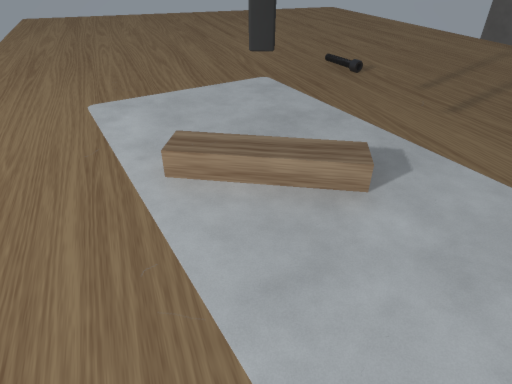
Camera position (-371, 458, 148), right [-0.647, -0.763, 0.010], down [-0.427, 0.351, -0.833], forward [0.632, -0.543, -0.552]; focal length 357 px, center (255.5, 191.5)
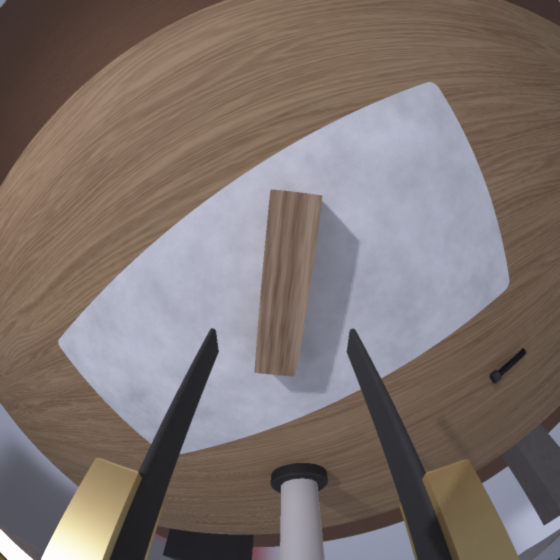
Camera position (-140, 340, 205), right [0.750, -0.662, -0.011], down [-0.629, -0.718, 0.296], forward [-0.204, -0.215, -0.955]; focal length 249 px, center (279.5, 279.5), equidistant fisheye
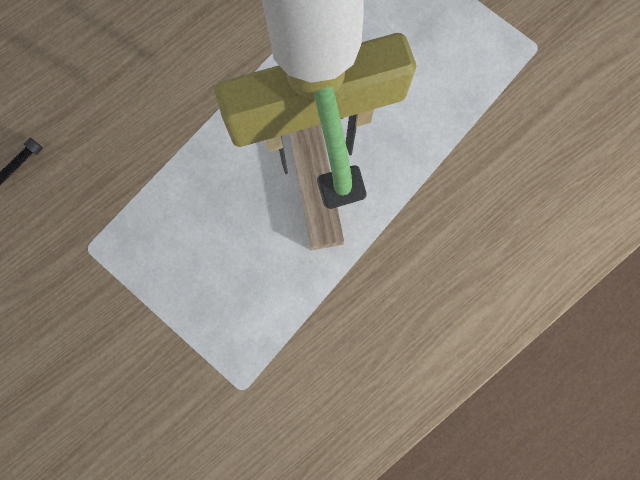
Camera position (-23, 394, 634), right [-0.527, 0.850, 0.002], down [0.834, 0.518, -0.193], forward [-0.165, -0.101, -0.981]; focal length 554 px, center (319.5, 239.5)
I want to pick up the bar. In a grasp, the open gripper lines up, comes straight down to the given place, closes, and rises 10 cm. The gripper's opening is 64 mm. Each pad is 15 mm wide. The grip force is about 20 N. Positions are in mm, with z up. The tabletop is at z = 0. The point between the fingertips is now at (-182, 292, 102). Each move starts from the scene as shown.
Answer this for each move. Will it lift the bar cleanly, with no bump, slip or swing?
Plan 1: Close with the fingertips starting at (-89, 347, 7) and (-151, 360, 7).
No
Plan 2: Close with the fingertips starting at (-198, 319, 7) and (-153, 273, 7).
Yes
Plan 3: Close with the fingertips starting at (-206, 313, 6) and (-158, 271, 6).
Yes
